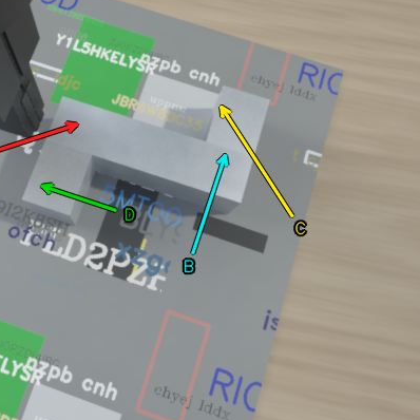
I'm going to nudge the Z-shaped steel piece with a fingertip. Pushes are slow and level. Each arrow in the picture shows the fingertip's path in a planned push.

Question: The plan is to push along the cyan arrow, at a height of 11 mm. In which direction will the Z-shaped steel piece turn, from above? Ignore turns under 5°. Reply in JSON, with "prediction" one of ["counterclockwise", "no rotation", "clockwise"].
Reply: {"prediction": "counterclockwise"}

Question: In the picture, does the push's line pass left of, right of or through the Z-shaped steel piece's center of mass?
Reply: Right of it
